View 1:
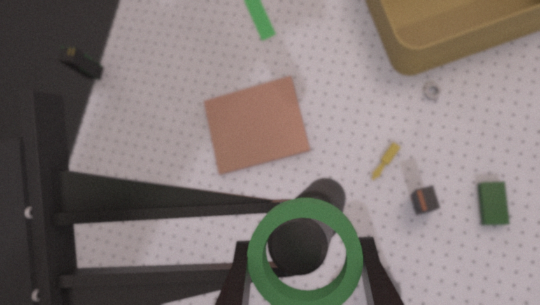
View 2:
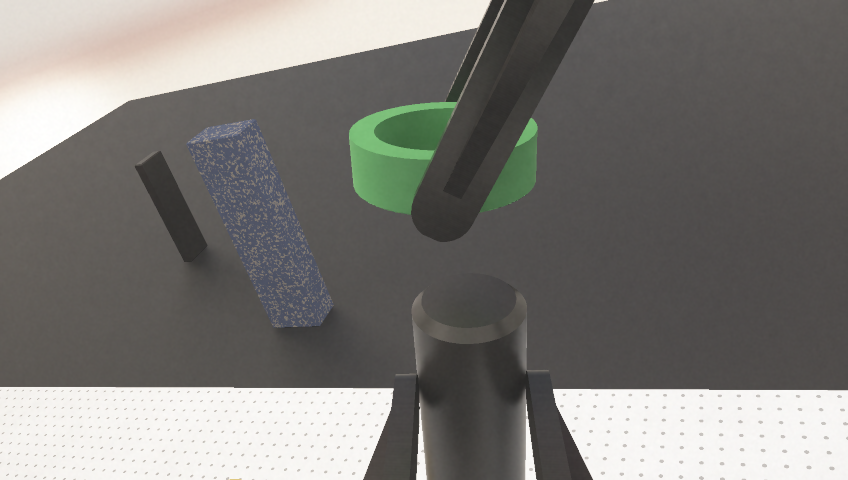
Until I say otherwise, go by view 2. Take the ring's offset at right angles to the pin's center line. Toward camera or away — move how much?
6.1 mm toward the camera.
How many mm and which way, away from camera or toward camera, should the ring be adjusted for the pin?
6.1 mm toward the camera.
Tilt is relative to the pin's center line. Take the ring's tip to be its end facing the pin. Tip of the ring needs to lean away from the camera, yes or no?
Yes
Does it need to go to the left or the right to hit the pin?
right
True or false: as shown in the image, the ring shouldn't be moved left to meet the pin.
True
